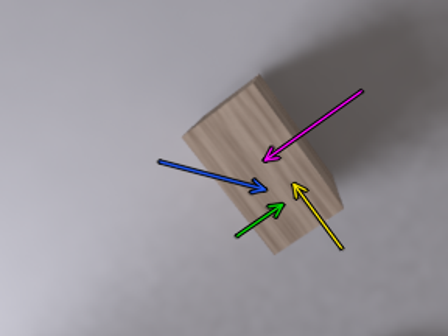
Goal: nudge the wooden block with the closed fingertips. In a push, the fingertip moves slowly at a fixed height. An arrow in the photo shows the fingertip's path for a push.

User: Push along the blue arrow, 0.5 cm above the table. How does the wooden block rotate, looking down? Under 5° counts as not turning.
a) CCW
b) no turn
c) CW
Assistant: a
